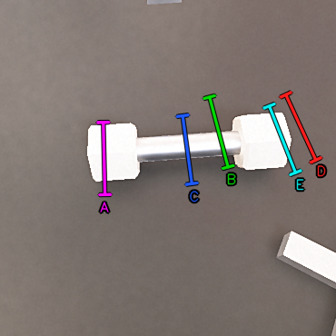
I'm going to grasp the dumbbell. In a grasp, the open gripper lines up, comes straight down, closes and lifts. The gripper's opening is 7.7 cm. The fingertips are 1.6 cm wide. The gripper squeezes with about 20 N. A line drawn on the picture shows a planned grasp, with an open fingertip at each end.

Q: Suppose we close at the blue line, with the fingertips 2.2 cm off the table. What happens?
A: It's held firmly, and lifts cleanly.
